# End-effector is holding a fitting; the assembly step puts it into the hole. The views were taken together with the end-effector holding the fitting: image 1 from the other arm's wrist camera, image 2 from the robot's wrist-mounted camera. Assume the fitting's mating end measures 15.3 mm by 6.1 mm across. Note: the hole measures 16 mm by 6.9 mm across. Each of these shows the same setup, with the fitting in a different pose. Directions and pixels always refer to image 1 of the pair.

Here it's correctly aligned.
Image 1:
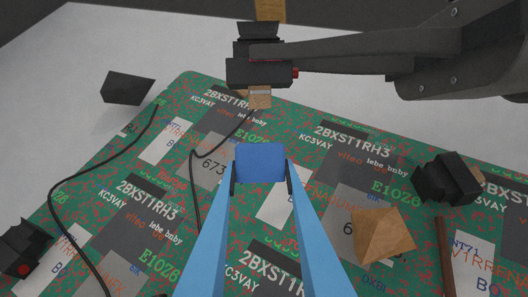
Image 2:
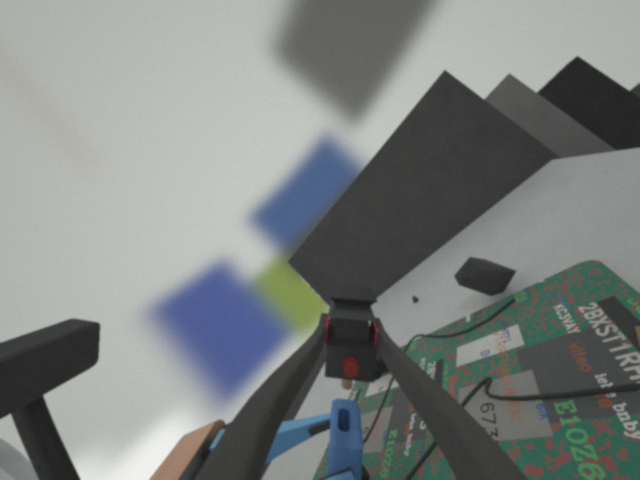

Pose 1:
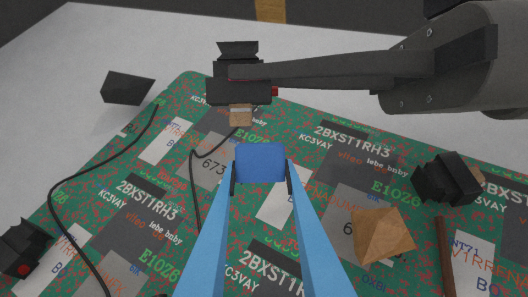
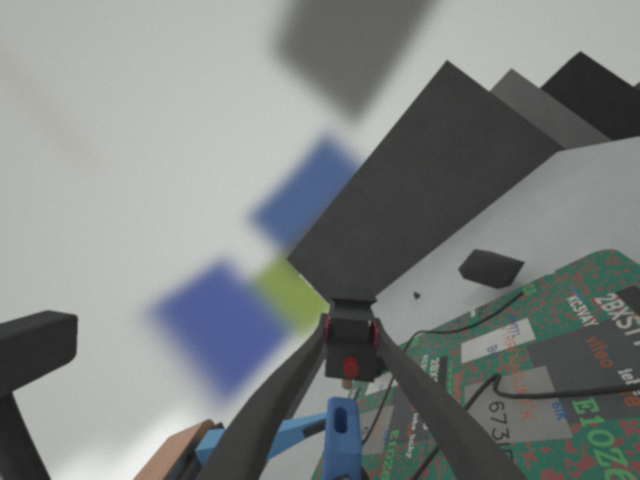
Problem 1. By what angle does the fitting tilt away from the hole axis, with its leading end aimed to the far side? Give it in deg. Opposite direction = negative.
0.0
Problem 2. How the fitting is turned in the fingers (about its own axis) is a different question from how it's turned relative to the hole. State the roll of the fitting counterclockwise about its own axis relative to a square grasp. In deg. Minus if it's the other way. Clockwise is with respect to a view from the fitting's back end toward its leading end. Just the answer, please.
0.0
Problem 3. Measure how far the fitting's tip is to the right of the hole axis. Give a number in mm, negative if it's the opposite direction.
-13.2
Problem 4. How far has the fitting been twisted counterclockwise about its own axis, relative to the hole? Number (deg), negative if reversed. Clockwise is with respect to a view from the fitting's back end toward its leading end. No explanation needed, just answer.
0.0
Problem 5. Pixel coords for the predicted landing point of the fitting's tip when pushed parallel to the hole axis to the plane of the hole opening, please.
(241, 143)
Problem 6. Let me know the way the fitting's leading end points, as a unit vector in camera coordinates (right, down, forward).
[0.03, 1.00, 0.06]

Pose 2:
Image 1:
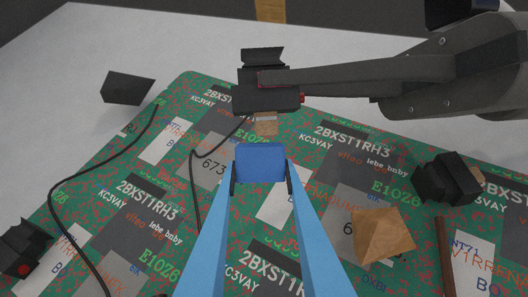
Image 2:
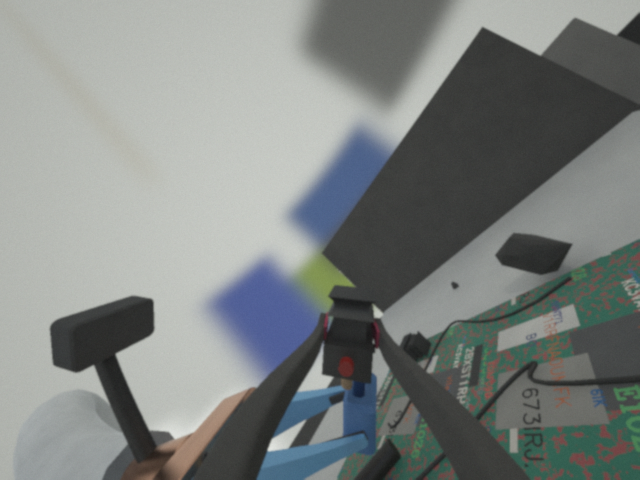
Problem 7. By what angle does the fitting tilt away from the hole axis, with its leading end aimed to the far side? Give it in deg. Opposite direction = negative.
-2.8
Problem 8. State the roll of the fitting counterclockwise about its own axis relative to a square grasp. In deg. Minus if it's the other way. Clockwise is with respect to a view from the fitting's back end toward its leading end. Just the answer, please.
-6.2
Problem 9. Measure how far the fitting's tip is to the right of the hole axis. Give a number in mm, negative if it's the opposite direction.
4.1
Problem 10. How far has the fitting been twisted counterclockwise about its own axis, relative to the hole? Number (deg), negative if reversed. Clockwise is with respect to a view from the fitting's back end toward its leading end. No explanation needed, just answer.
3.3
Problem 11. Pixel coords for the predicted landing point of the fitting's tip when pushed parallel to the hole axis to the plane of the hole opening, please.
(267, 143)
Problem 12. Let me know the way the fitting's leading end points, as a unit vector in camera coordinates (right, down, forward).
[0.07, 1.00, 0.01]

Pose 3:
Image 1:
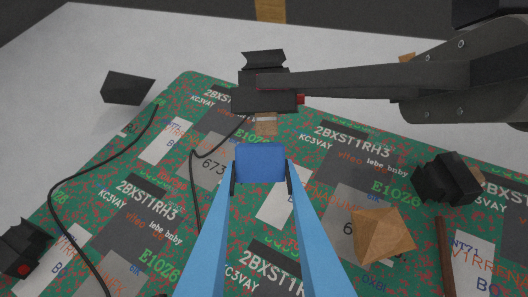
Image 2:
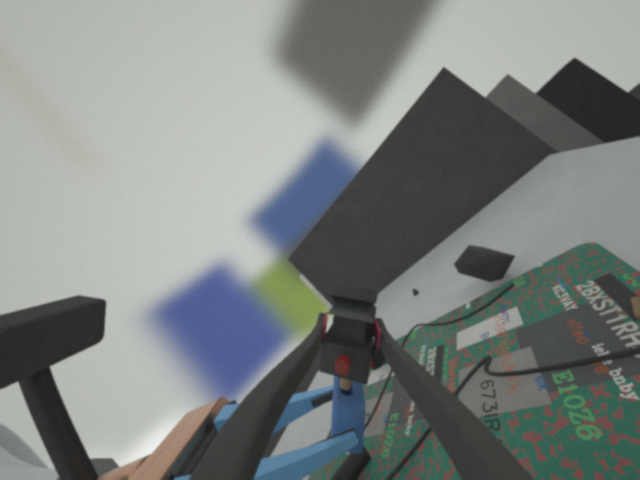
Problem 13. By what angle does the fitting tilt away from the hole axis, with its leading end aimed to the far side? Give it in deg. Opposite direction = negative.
-1.9
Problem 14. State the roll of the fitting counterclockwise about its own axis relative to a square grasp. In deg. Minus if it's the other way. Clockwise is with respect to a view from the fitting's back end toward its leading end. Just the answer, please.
-11.3
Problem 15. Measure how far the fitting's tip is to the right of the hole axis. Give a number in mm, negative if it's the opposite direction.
3.8
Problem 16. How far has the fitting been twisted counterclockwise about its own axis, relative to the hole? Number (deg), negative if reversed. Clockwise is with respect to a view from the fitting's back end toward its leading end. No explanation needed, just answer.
-11.3
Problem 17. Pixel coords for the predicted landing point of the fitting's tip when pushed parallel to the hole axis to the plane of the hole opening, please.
(266, 142)
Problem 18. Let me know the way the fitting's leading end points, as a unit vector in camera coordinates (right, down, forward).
[0.02, 1.00, 0.02]
